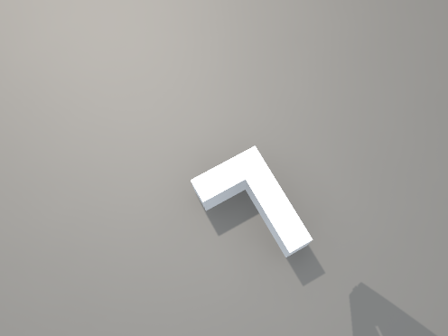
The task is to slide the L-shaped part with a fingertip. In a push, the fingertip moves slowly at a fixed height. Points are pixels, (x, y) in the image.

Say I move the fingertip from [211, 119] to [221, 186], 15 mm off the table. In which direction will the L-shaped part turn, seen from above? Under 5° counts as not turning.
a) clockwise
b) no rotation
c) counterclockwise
c
